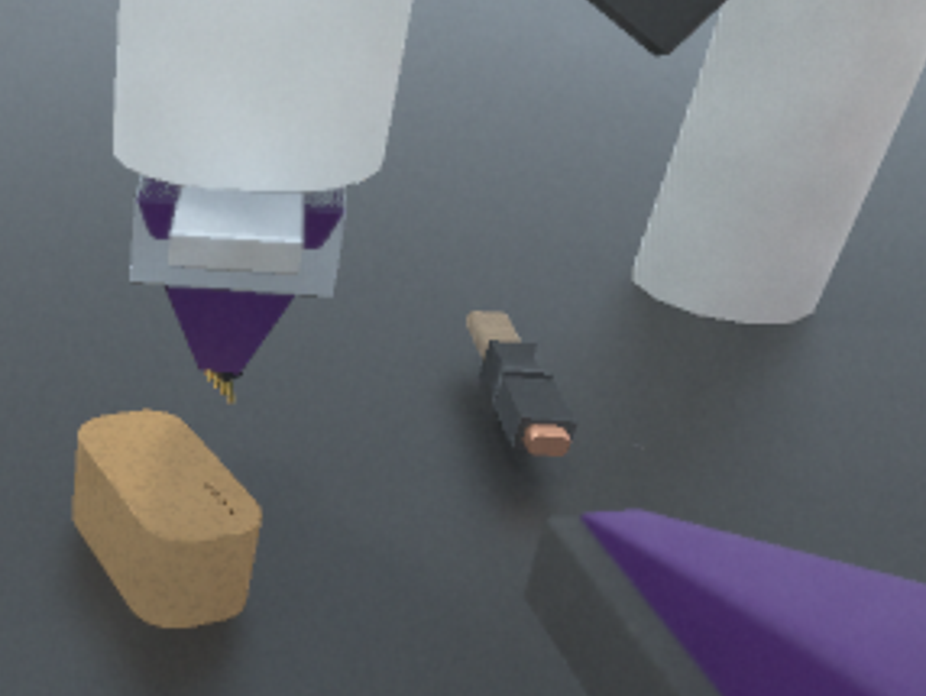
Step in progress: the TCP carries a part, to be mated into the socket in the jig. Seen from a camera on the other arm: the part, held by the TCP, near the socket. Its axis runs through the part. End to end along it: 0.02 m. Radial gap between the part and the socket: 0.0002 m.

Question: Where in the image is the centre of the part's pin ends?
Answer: (220, 390)
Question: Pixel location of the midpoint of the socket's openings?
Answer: (219, 498)
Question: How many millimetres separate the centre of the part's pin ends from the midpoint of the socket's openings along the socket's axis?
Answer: 22.3 mm
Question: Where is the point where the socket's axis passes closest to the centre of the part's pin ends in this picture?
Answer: (232, 413)
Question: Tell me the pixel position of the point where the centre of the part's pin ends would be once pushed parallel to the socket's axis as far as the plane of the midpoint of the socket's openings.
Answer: (208, 473)
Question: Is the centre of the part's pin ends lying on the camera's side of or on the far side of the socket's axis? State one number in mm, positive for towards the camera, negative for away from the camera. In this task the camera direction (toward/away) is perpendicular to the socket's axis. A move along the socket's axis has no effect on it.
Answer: -9.4
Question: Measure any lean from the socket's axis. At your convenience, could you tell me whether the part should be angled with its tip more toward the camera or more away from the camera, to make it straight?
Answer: Toward
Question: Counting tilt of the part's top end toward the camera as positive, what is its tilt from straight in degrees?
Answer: 8°
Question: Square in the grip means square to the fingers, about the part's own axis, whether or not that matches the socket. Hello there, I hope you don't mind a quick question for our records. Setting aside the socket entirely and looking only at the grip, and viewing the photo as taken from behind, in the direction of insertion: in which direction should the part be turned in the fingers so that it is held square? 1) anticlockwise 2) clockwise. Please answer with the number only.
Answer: 2
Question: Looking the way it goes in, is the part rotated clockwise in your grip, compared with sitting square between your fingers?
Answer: No
